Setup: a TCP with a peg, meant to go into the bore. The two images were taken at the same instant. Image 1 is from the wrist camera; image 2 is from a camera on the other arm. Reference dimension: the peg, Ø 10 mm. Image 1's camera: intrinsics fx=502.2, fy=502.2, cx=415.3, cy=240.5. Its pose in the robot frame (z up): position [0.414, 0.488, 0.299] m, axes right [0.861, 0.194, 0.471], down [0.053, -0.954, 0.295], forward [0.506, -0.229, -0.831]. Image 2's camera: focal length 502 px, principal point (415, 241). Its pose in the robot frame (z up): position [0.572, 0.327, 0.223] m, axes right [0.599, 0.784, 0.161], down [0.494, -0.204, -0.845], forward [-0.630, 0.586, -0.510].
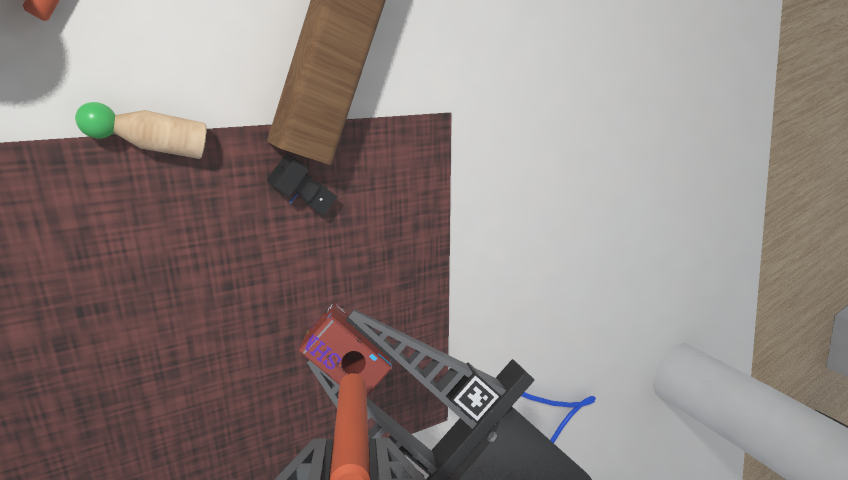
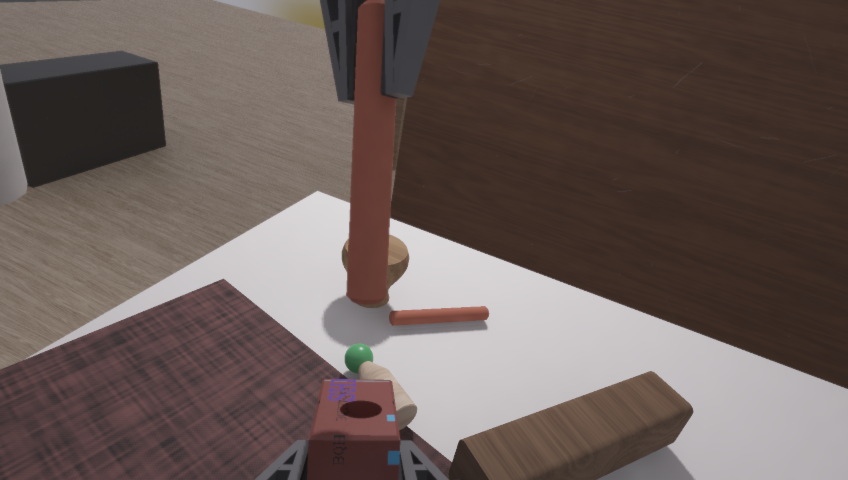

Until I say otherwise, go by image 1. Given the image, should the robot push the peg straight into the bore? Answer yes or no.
Yes. It's lined up and straight, so guide it straight in.
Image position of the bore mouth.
(353, 362)
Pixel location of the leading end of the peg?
(352, 385)
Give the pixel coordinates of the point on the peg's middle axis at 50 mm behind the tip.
(351, 445)
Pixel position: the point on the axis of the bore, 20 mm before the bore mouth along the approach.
(353, 378)
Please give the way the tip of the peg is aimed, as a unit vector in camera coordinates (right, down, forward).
[-0.11, -0.06, 0.99]
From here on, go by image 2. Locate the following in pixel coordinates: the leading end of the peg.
(366, 301)
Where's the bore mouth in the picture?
(361, 409)
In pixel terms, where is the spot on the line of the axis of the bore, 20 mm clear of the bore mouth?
(364, 332)
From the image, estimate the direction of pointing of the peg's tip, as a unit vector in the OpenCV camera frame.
[-0.05, 0.99, 0.09]
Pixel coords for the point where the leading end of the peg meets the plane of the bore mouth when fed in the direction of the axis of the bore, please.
(361, 409)
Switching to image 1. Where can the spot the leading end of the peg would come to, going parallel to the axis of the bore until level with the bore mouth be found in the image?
(353, 362)
